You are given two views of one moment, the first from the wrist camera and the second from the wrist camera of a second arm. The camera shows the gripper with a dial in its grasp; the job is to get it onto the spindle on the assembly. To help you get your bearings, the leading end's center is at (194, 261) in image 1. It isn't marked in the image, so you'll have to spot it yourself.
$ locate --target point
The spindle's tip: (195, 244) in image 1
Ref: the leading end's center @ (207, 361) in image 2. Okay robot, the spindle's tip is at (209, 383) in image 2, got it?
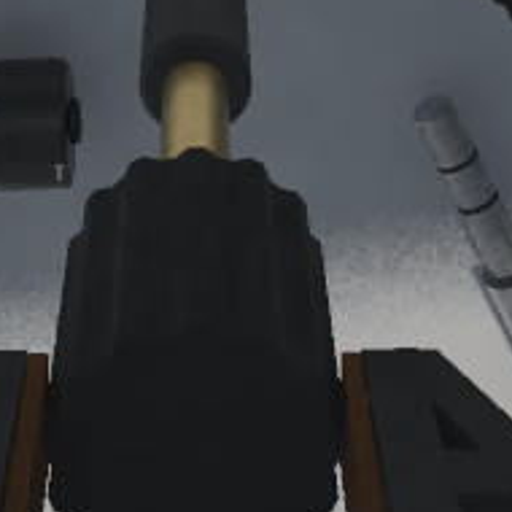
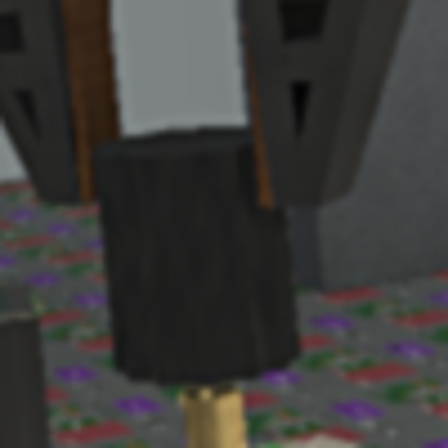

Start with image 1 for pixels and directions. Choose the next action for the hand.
It's lined up and straight, so guide it straight on.
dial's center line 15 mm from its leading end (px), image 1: (194, 391)
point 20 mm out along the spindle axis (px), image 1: (194, 420)
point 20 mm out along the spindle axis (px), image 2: (190, 178)
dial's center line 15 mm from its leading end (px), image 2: (192, 207)
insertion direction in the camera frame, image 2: [0.10, 0.99, 0.02]
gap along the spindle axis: 2.2 mm
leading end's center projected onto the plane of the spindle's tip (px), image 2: (210, 383)
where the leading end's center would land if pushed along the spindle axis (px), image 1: (194, 245)
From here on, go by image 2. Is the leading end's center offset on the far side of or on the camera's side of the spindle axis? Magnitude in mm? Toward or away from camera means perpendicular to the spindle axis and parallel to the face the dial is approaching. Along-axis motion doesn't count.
0.0 mm
